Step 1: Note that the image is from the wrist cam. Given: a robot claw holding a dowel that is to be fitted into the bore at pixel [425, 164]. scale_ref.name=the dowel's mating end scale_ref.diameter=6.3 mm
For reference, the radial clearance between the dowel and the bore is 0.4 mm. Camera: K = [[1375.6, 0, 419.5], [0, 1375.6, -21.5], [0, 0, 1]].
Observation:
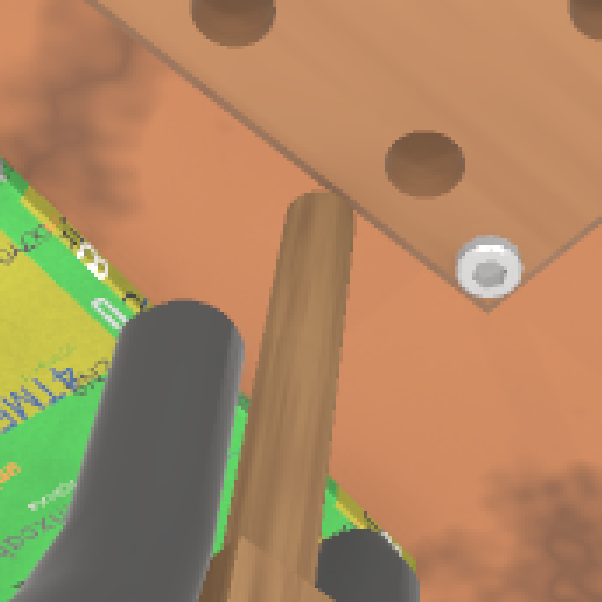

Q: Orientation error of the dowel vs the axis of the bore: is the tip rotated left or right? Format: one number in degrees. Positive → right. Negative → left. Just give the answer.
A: 1
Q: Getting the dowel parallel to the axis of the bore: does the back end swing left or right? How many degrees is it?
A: right, 1 degree
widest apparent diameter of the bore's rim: 80 px
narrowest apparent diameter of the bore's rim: 67 px
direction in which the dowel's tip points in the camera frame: [0.02, -0.42, 0.91]
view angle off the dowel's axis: 35 degrees
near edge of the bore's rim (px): (427, 130)
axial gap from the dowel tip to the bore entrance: 1.1 mm
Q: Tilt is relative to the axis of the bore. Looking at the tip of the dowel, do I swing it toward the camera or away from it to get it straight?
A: Toward
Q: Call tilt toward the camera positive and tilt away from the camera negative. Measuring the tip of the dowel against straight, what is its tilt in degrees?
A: -2°
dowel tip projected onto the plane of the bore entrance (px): (321, 213)
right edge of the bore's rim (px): (465, 167)
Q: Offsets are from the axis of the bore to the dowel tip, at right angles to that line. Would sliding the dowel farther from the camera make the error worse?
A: Yes
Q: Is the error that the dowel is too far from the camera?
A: Yes
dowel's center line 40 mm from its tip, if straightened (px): (278, 596)
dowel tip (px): (320, 220)
